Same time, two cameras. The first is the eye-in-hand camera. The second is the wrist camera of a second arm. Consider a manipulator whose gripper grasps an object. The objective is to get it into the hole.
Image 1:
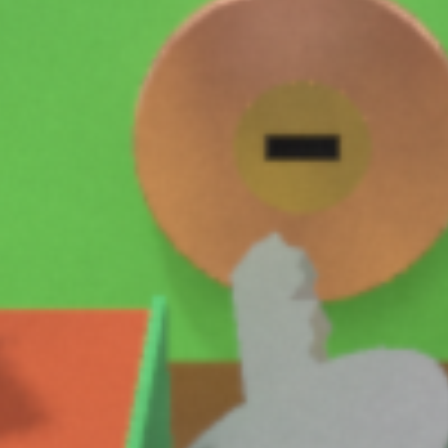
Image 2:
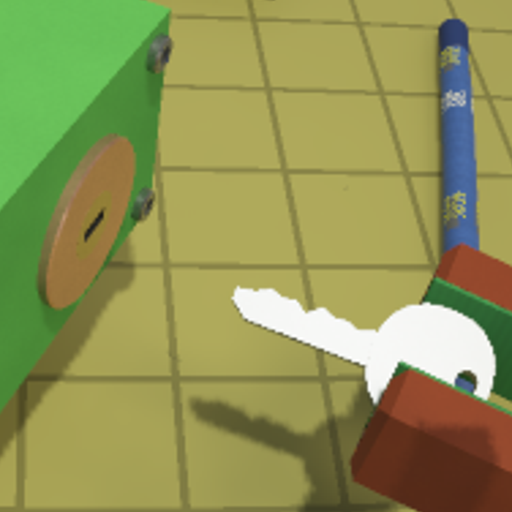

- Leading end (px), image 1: (272, 250)
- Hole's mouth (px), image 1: (302, 147)
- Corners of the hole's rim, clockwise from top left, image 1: (264, 133), (340, 133), (340, 162), (264, 162)
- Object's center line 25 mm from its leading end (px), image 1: (300, 414)
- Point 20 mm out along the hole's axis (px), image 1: (300, 222)
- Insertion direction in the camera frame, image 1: [0.00, -0.34, 0.94]
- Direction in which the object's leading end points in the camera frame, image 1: [-0.09, -0.40, 0.91]
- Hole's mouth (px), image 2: (94, 224)
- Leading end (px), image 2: (234, 294)
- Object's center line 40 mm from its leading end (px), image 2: (469, 386)
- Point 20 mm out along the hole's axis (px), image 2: (204, 270)
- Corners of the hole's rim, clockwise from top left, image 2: (104, 206), (103, 217), (84, 243), (84, 232)
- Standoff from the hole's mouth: 26.2 mm
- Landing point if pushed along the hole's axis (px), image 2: (88, 233)
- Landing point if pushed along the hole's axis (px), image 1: (278, 147)

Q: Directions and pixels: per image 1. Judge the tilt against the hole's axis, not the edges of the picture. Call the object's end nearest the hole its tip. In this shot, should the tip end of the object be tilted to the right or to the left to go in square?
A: It should be tilted to the right.

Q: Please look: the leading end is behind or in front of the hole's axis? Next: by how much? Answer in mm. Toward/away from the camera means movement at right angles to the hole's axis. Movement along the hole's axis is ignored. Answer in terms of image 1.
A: Behind, 0.1 mm

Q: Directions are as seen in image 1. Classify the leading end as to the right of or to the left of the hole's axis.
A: Left

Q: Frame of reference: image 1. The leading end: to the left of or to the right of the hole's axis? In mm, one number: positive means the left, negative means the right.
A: +2.1

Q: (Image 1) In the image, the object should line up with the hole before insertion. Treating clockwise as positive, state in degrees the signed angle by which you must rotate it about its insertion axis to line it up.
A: +27.4°

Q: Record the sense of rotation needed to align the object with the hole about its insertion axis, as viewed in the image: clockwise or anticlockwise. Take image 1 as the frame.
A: clockwise

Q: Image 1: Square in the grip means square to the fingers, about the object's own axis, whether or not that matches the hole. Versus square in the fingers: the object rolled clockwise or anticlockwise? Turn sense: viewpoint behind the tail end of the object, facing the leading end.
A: Anticlockwise

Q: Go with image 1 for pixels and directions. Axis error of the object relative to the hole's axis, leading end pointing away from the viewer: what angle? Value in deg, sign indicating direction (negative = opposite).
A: -4.1

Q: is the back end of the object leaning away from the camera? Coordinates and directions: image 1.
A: yes

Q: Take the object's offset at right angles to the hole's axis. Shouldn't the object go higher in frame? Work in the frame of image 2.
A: Yes

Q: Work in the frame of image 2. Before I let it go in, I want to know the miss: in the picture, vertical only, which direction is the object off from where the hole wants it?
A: Down
